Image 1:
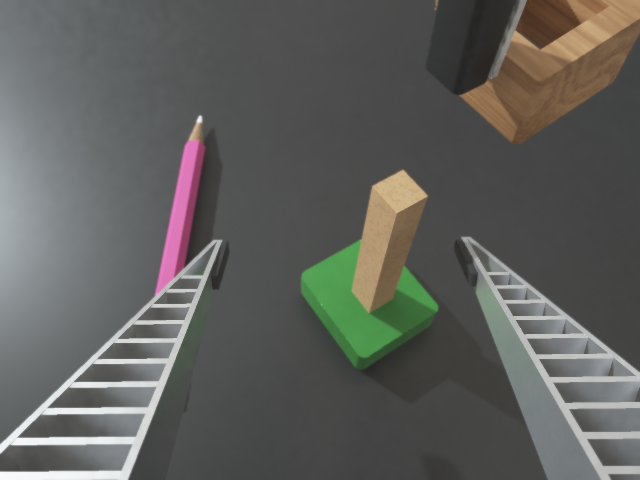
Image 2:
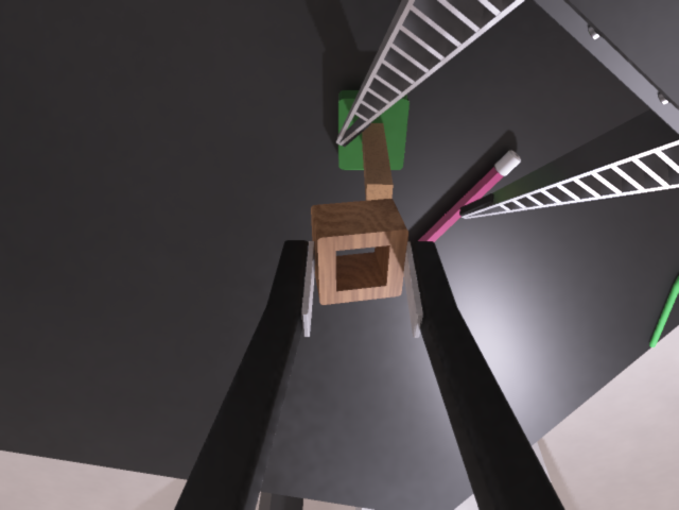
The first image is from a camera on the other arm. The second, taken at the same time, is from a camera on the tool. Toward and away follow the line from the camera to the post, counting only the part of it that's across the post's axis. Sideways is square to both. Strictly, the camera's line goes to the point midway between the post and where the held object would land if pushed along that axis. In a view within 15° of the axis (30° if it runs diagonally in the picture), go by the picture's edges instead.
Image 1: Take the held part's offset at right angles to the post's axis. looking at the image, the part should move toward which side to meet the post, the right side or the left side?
the left side

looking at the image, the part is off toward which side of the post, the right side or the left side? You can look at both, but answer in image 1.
the right side

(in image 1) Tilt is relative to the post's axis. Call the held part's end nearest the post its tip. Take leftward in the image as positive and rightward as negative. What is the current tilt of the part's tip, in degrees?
-5°

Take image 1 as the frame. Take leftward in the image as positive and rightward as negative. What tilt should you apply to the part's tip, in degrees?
5°

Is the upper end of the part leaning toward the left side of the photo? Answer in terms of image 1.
Yes

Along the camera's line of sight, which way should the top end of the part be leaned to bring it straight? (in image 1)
Away from the camera
